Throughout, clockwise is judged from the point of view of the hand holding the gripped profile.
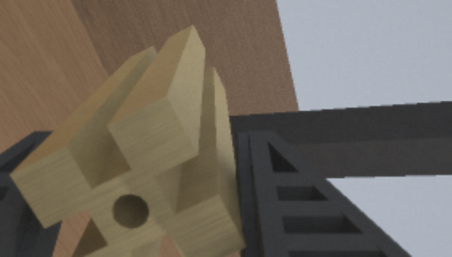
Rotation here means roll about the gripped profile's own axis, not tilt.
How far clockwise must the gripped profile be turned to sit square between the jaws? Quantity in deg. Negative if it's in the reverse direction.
26.4
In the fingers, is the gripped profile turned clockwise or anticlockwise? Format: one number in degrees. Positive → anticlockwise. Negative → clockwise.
26.4
